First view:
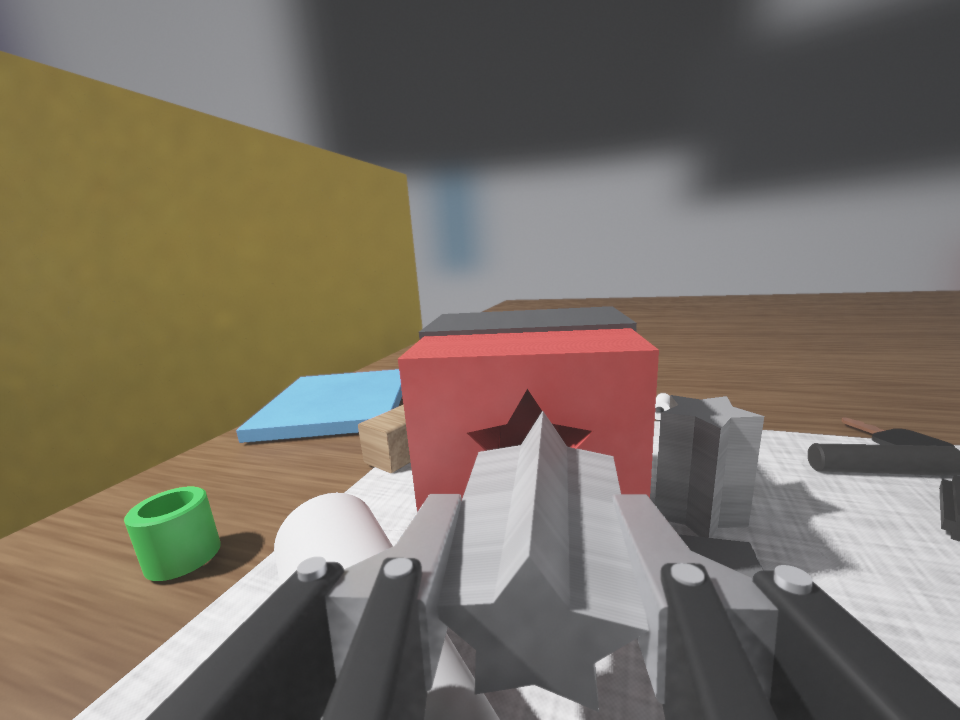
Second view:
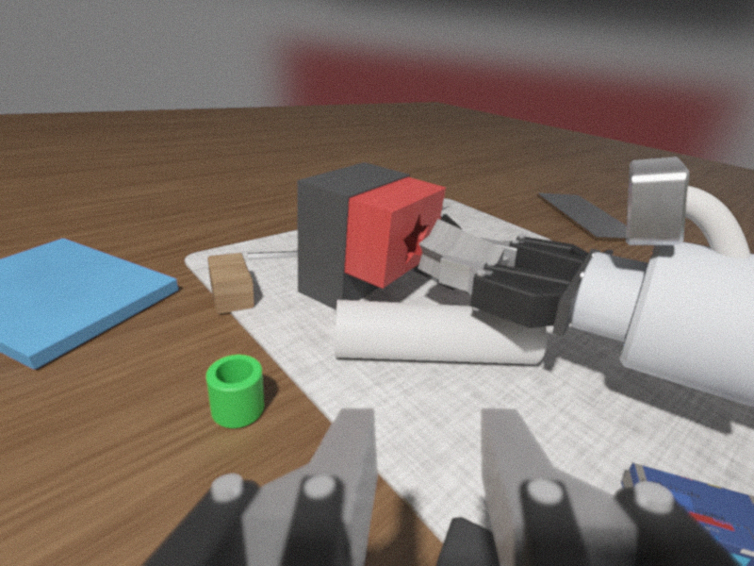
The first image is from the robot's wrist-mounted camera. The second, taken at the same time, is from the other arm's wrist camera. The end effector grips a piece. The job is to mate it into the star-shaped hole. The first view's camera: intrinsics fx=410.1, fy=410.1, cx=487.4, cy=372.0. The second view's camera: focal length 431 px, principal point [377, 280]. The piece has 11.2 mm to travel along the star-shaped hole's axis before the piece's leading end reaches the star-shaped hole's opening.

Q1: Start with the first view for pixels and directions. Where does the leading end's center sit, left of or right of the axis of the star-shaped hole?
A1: right
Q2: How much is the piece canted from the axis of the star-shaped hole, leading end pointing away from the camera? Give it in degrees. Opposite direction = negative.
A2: -4
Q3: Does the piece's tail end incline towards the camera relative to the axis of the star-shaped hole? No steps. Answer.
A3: no
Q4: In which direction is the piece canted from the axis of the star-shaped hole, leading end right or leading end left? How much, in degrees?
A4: right, 5°
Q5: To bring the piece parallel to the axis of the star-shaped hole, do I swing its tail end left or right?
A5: right
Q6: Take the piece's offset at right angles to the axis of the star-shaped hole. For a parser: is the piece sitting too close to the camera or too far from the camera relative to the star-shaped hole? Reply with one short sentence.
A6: It is too far from the camera.
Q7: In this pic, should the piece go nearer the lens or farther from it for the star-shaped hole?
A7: Nearer
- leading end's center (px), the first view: [544, 472]
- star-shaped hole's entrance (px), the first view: [529, 450]
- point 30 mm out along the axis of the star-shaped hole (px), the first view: [529, 508]
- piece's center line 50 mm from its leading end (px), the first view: [532, 639]
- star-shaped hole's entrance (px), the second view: [415, 239]
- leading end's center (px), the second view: [431, 244]
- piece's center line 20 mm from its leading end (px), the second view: [455, 255]
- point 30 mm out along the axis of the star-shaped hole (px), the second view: [453, 252]
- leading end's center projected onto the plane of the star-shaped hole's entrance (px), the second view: [418, 239]
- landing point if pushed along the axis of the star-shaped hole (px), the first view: [543, 453]
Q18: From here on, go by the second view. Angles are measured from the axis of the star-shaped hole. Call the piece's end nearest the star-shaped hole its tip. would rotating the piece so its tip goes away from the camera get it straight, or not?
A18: no
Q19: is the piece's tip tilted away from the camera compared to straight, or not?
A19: yes
